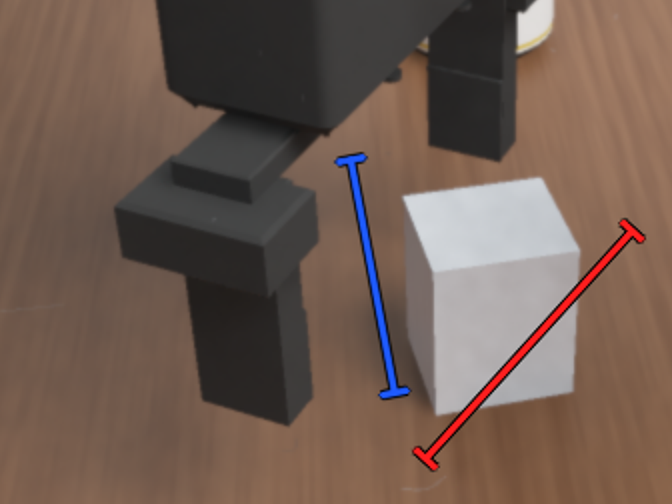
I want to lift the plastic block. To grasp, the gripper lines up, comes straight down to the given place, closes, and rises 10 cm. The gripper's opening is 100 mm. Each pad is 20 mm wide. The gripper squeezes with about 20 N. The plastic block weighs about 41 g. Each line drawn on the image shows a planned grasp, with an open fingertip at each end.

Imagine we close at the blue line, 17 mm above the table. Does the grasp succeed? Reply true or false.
false
